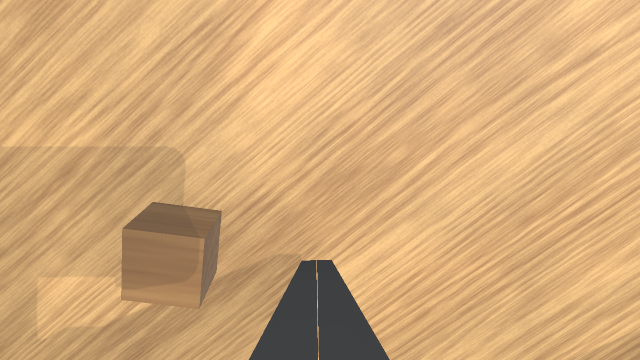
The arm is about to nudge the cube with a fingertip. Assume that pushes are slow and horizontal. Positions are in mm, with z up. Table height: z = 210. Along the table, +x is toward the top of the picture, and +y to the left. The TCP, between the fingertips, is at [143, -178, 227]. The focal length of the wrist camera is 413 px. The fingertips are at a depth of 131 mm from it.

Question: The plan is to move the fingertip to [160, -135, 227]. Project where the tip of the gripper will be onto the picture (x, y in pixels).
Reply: [173, 228]

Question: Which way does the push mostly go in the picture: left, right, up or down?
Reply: left

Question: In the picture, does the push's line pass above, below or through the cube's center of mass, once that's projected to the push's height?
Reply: Above it

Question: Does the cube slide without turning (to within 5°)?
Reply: No
